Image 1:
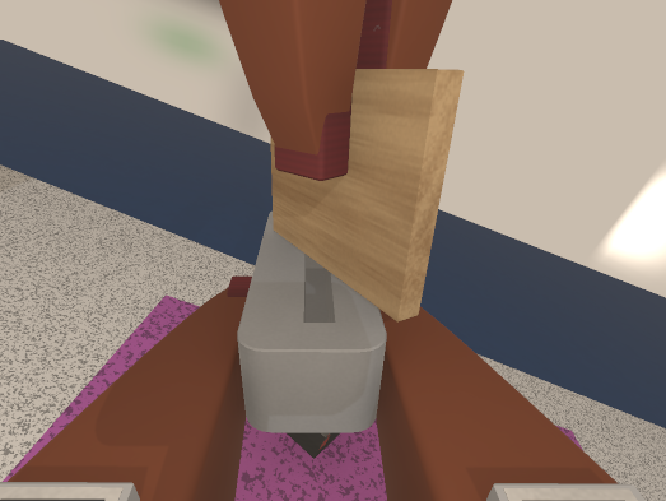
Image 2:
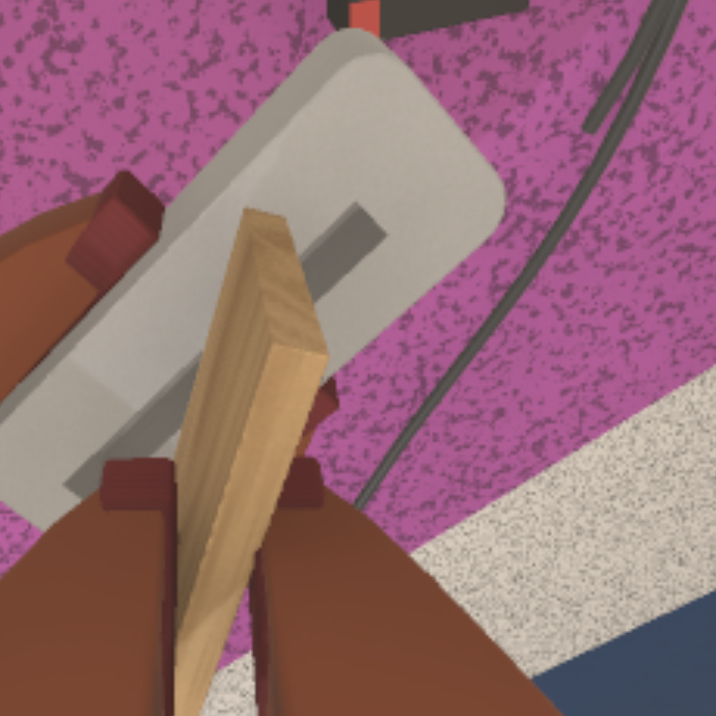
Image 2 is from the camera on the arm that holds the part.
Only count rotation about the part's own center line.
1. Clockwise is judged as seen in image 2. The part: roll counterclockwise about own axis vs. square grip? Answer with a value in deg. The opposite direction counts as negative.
-15

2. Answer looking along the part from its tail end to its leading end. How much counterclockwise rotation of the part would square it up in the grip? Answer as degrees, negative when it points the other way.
15

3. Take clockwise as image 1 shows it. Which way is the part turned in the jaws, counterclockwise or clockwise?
Clockwise

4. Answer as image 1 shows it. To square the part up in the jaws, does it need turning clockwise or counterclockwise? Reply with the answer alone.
Counterclockwise

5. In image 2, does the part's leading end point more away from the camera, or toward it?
Away
